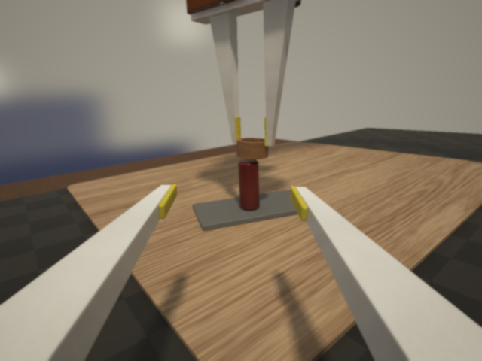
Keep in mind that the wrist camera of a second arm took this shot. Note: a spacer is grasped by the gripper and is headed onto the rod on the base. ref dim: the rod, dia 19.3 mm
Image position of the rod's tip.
(248, 160)

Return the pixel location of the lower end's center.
(252, 156)

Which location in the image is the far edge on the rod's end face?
(248, 158)

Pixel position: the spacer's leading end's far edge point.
(252, 152)

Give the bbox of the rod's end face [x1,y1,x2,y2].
[240, 158, 256, 162]

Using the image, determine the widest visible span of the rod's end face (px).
16 px

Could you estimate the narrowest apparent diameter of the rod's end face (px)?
4 px

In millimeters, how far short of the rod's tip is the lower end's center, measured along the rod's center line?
3.4 mm

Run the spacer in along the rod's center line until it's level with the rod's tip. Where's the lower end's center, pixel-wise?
(252, 159)

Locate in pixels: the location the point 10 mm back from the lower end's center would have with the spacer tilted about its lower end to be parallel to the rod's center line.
(251, 145)

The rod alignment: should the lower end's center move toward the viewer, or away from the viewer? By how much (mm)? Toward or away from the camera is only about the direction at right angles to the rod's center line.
Hard to tell from this view: probably between 7.0 mm toward and 11.0 mm away. I'd look again from closer, or from another side.

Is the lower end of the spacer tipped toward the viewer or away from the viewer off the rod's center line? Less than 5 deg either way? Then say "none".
none

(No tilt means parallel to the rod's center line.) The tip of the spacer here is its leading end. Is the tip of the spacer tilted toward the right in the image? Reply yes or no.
no

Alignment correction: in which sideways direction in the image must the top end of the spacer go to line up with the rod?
Left

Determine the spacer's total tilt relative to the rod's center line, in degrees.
4 deg
